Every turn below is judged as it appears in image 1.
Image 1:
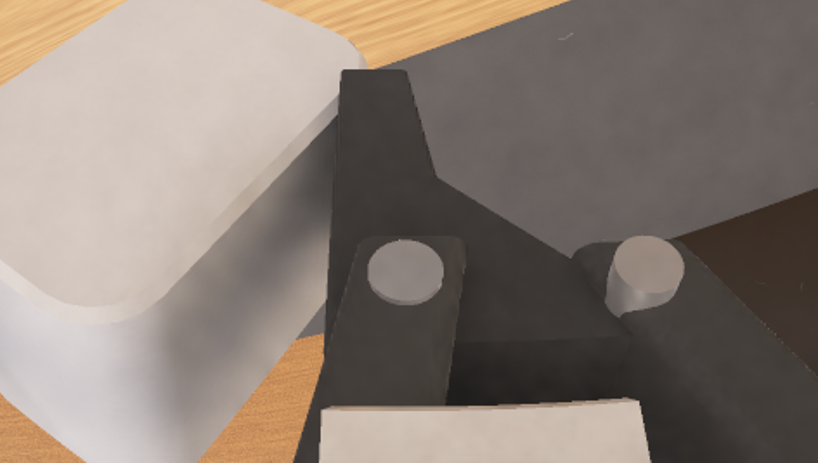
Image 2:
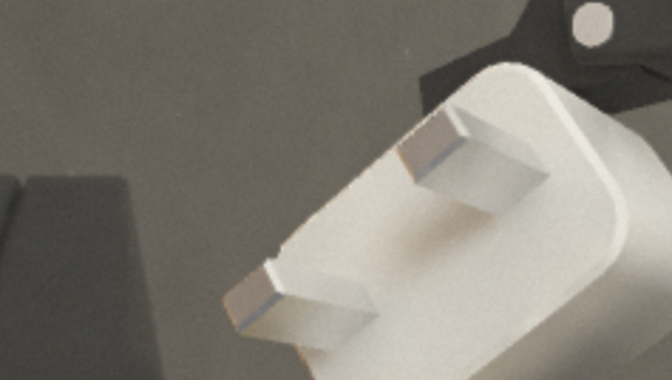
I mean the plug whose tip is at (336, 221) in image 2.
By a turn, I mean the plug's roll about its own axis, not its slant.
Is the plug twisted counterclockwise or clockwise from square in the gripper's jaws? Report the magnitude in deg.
clockwise, 28.3°
